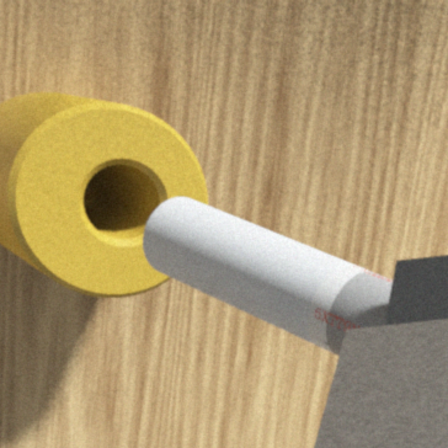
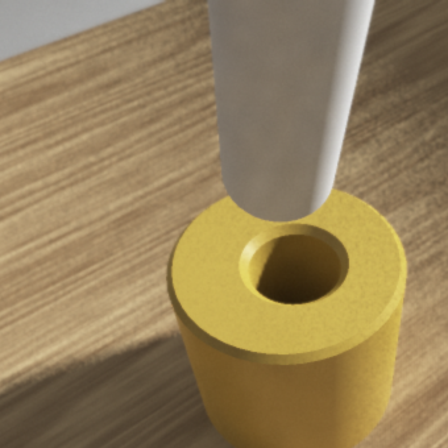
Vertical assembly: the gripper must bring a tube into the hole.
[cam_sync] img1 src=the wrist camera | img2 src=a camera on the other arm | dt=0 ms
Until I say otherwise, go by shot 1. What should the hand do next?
Swing the tube's tail end 19° to the near side, pivoting on its tip. Shift the tube 3.1 mm toward the top of the picture and 3.0 mm to the near side. Then slide it straight in.
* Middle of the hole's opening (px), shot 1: (125, 203)
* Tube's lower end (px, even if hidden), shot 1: (174, 234)
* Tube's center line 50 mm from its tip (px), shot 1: (307, 292)
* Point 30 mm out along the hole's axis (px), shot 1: (165, 219)
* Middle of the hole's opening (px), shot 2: (294, 262)
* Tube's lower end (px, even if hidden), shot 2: (278, 174)
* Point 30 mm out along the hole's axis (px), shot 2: (287, 168)
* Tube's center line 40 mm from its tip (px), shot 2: (288, 32)
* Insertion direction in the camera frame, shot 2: [-0.03, 0.60, 0.80]
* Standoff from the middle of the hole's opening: 31.8 mm
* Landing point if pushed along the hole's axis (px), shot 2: (287, 275)
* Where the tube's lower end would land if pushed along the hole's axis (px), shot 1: (130, 216)
